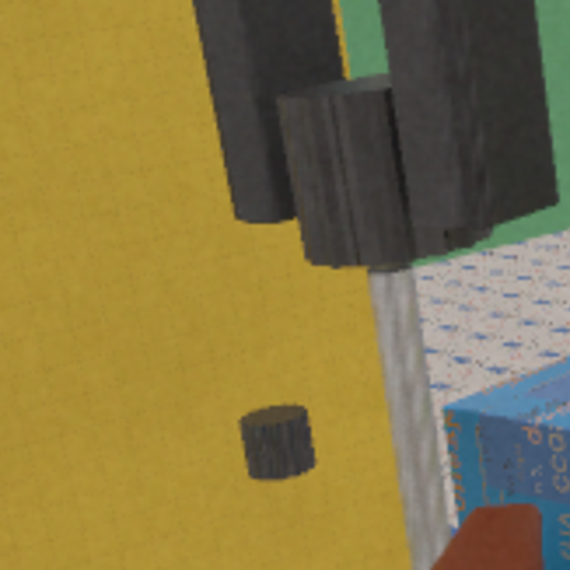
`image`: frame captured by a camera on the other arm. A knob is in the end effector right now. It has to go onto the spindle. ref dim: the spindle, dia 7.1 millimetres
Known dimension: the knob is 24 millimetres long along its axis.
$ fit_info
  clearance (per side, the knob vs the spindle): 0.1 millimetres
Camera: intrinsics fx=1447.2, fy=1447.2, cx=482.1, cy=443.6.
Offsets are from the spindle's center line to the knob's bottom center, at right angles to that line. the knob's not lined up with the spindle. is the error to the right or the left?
to the right
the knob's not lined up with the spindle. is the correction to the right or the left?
to the left
